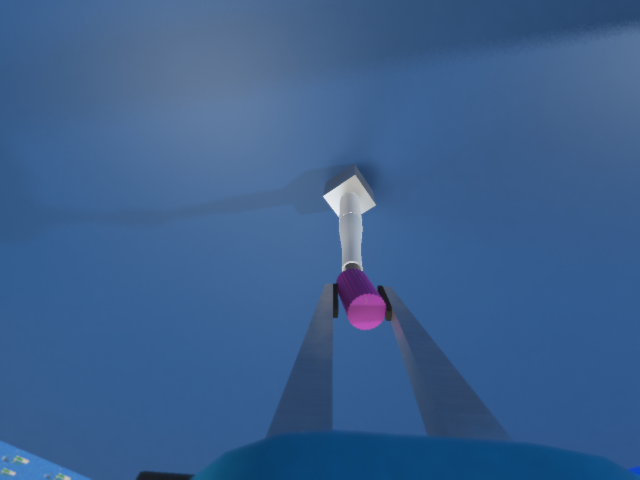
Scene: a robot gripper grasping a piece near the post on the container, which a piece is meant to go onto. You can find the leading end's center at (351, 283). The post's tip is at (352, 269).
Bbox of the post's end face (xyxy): [341, 261, 362, 278]
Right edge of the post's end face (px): (362, 269)
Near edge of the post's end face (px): (351, 261)
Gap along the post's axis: 10.1 mm
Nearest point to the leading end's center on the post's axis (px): (352, 281)
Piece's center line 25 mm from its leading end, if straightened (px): (353, 318)
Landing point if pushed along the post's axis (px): (351, 271)
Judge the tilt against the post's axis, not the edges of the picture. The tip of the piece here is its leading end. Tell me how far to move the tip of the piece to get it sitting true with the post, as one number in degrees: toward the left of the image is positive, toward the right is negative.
-12°
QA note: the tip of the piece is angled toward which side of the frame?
Left
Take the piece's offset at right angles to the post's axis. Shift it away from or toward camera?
Toward
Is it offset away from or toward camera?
Away
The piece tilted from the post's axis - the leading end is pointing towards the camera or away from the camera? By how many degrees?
Away, 13°
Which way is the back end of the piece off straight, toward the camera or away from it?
Toward the camera, by 13°.
